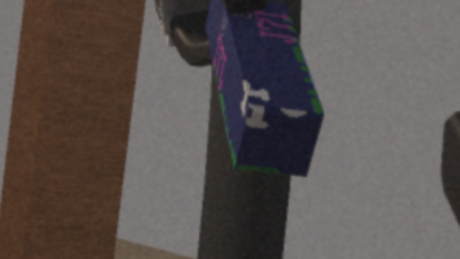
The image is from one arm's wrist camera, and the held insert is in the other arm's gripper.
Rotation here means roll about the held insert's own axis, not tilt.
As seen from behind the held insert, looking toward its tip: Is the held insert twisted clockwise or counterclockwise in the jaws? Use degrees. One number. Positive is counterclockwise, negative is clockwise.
16
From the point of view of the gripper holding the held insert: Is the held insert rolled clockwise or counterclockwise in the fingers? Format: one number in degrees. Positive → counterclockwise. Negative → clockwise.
16
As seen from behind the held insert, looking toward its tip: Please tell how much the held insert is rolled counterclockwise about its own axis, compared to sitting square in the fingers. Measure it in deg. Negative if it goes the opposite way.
16
